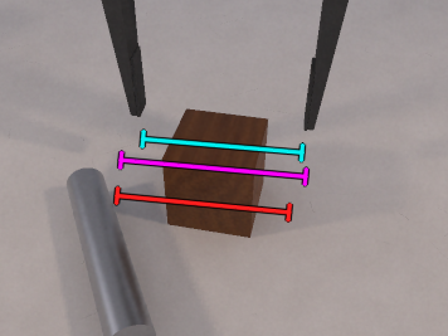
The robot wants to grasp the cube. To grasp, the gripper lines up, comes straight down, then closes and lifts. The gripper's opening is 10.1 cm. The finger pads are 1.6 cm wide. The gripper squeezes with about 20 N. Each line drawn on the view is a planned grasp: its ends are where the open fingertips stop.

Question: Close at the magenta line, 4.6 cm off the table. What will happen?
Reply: It's held firmly, and lifts cleanly.
